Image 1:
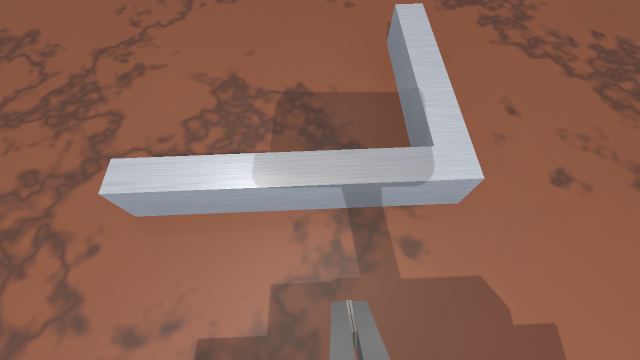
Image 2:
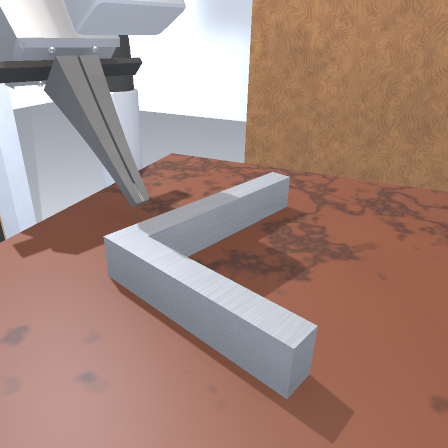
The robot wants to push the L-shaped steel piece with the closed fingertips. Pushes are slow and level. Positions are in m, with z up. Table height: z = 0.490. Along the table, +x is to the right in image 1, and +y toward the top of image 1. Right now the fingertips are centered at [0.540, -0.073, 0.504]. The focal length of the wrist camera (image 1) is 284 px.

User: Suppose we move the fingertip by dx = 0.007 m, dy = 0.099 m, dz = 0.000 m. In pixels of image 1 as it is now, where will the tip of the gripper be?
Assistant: [352, 108]

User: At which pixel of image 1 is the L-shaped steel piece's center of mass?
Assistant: [351, 137]

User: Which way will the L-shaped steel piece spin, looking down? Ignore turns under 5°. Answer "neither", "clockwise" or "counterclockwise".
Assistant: neither

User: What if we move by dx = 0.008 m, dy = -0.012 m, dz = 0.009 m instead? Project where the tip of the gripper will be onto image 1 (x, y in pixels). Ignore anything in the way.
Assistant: [376, 345]
